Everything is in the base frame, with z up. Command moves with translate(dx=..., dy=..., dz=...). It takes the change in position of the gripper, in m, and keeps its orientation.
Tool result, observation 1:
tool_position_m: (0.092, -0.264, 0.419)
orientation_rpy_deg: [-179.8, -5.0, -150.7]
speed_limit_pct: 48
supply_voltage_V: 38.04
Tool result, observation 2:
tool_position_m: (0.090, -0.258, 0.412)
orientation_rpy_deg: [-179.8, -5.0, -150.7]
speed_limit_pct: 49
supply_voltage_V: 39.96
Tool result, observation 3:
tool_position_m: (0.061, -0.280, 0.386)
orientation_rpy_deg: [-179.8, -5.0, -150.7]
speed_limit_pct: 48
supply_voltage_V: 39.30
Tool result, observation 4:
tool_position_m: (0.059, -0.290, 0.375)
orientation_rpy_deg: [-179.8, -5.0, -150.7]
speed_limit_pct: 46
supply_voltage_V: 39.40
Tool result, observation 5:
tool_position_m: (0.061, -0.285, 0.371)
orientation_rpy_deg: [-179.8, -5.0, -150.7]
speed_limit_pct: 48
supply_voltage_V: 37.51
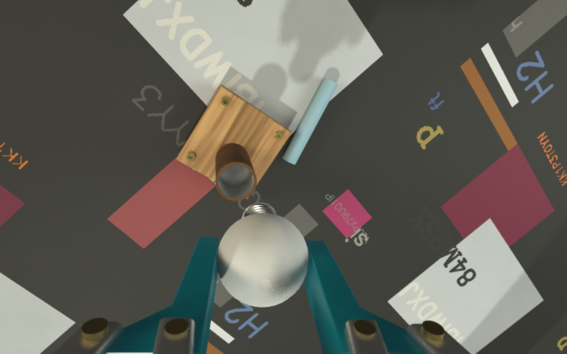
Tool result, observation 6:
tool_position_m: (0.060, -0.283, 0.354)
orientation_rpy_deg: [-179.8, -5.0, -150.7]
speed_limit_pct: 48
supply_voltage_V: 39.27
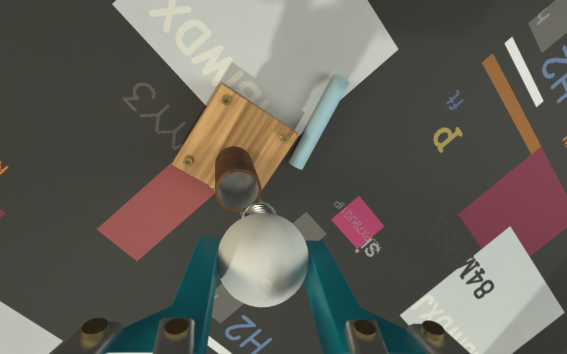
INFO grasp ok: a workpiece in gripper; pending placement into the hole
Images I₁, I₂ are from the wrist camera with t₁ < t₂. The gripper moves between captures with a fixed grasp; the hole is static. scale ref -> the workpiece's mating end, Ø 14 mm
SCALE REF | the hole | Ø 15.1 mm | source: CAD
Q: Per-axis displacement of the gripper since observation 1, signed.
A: (-0.032, -0.019, -0.065)
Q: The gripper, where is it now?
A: (0.060, -0.283, 0.354)
